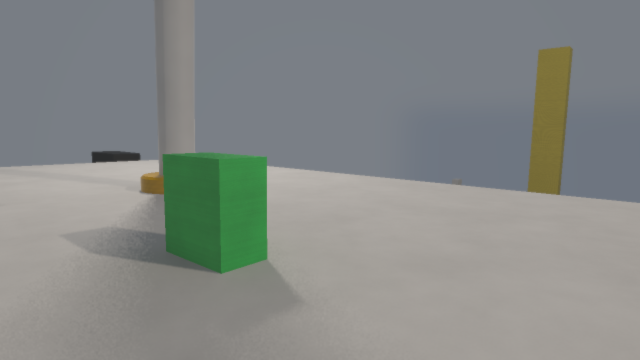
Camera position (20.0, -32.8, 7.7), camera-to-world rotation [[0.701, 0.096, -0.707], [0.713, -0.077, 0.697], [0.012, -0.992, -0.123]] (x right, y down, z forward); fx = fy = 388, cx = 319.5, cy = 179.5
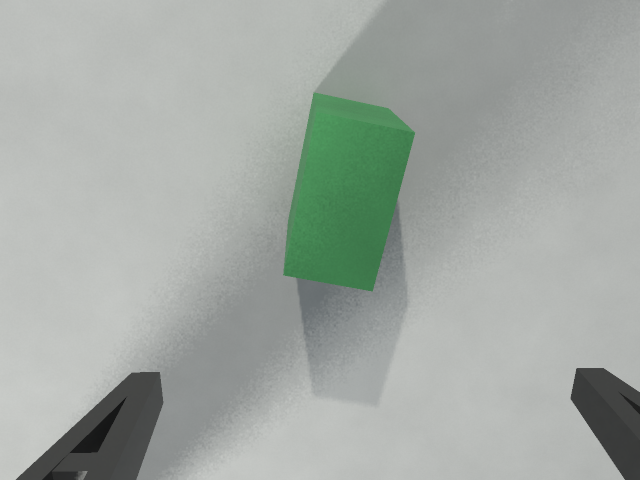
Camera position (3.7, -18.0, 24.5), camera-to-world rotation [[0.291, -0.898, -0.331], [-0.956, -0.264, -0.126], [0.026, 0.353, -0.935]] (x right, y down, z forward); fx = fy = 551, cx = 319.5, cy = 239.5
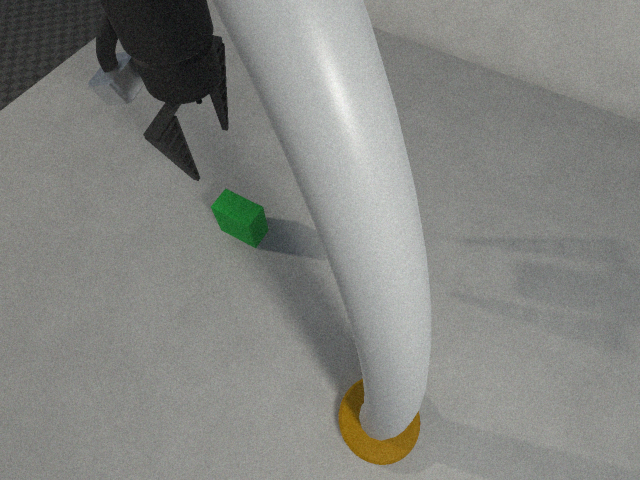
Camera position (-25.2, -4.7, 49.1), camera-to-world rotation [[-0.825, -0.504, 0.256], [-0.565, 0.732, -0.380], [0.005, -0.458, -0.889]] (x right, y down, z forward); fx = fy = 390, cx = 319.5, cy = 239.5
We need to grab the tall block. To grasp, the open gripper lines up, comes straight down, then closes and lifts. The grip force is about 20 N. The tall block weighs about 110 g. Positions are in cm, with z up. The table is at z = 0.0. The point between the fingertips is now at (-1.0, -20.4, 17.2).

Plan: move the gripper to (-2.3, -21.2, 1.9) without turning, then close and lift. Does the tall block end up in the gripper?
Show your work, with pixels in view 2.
Open fingertips: (262, 200) and (414, 200)
Their height above the table: 1.9 cm
Way in: clear.
The fingers overlap it by 4.3 cm from their tips.
Width at the pads: 3.5 cm
Once gripped, the pads press on it about 10° from head-on.
Weight: about 110 g
Center of mass: (340, 183), 1.1 cm horizontally from the middle of where it's gripped
The pads can hold that.
Answer: Yes.
